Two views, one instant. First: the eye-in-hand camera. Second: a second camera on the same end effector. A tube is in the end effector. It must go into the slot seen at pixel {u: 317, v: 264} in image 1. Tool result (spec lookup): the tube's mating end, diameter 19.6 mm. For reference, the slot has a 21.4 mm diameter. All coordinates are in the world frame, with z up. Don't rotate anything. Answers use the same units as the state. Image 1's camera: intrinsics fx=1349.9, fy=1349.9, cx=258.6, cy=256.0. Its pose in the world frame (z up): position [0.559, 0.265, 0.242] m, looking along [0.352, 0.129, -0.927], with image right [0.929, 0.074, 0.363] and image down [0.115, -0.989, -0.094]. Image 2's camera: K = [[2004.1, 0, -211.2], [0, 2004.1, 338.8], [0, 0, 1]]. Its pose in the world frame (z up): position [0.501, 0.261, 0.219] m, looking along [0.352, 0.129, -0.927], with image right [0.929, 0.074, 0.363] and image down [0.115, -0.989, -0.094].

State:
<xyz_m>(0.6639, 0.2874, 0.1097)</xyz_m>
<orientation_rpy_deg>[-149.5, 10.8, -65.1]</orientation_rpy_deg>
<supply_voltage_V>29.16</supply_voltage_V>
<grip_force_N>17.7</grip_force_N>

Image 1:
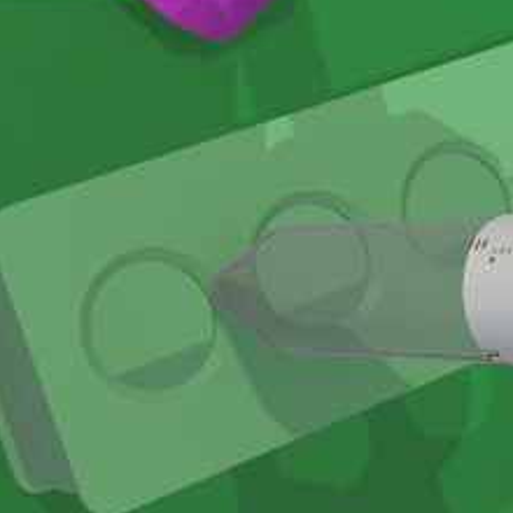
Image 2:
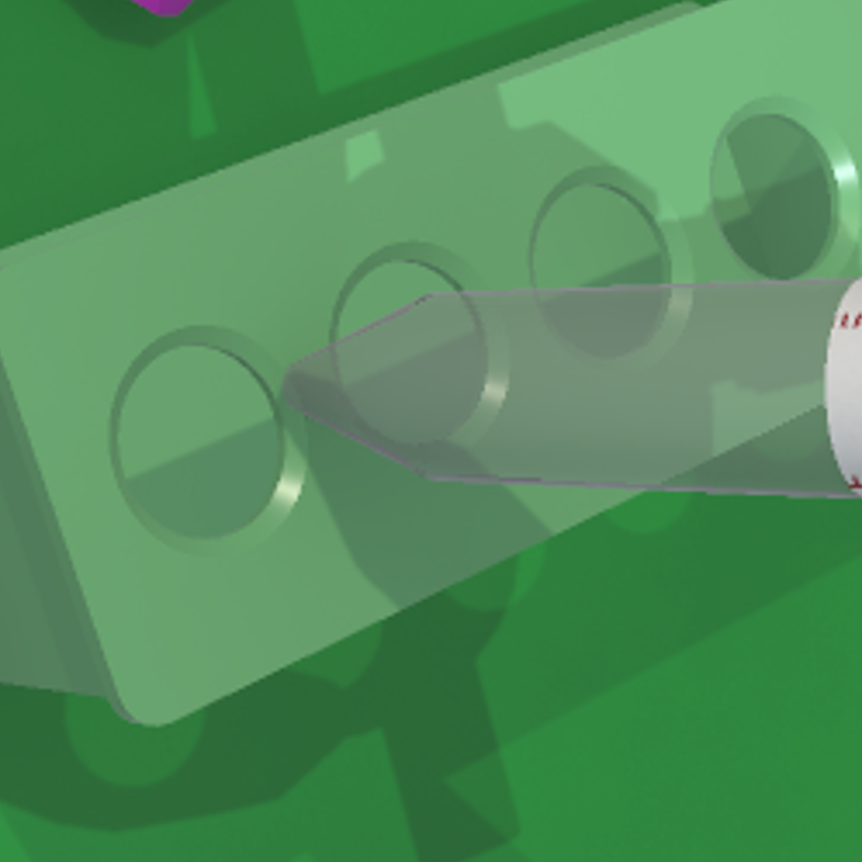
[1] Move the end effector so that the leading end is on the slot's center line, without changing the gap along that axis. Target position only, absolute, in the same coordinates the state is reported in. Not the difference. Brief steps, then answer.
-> Now at (0.6639, 0.2874, 0.1097)
Move by (0.0177, 0.0061, 0.0000)
x: 0.6639 + 0.0177 = 0.6816
y: 0.2874 + 0.0061 = 0.2935
z: 0.1097 + 0.0000 = 0.1097
Answer: (0.6816, 0.2935, 0.1097)
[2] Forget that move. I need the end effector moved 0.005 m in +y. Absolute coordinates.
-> (0.6639, 0.2924, 0.1097)
